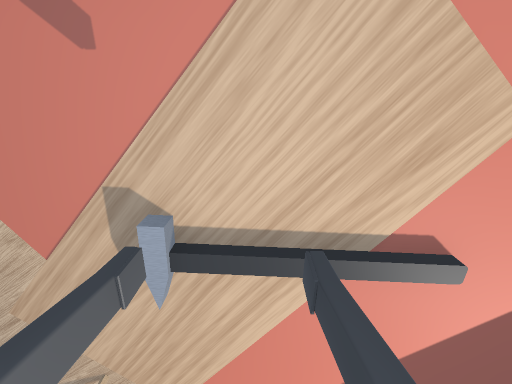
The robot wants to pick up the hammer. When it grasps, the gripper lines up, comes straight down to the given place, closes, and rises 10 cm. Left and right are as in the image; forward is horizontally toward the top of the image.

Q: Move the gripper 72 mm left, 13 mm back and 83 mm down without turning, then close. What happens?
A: It's held firmly, and lifts cleanly.

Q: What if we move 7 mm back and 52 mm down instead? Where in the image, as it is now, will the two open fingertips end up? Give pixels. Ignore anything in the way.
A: (178, 226) and (290, 228)

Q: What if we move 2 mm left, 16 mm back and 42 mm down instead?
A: (171, 245) and (288, 248)

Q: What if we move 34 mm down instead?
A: (168, 229) and (294, 232)

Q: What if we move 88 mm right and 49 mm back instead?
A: (311, 337) and (454, 341)
